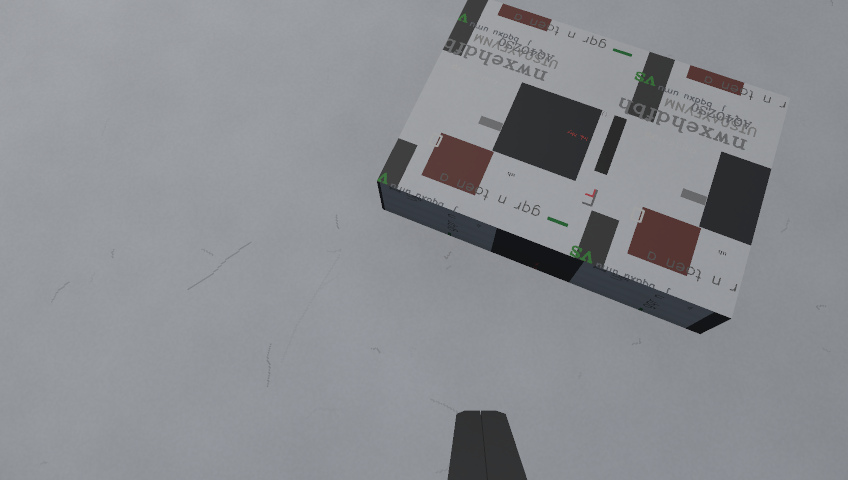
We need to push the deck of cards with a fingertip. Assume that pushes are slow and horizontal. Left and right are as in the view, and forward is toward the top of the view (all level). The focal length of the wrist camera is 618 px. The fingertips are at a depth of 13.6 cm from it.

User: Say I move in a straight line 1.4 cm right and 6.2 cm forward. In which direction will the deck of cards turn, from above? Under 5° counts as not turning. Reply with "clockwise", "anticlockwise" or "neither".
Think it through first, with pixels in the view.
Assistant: The push goes from (480, 419) to (527, 166).
In the view, it goes mostly up.
The center of mass is at (579, 155). Projected to the push's height, it's at (582, 150).
The push's line passes left of the center of mass.
Pushing up, left of the center of mass, turns it clockwise.
Answer: clockwise

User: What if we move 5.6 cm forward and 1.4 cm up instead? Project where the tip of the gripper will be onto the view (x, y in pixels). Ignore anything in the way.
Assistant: (476, 164)

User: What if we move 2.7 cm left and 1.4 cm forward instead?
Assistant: (358, 357)

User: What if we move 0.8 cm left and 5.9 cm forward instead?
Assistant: (441, 178)

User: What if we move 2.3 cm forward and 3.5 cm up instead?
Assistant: (489, 274)

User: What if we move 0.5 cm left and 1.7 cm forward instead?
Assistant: (457, 344)
